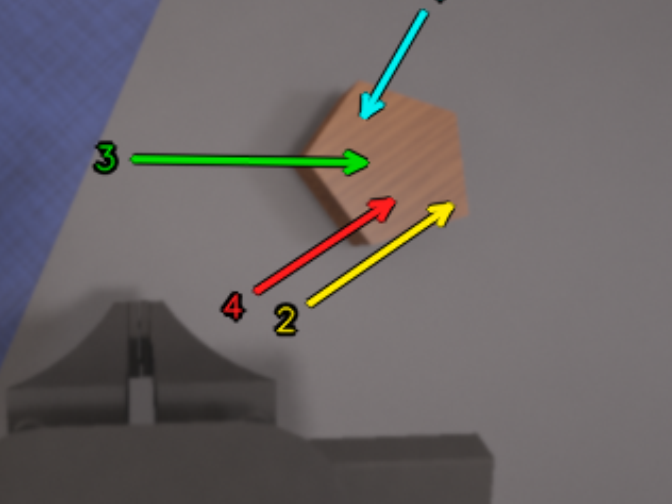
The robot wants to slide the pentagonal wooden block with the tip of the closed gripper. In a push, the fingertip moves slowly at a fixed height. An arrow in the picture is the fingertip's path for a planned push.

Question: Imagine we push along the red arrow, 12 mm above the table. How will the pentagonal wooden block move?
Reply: It slides, and turns counterclockwise by about 25° (seen from above).
